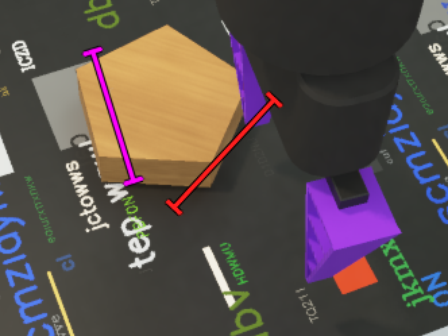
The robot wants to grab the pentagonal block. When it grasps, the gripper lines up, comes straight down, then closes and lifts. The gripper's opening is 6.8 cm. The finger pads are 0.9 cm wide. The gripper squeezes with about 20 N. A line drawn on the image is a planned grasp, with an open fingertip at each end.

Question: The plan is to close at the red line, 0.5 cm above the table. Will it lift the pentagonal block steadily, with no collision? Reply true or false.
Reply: false
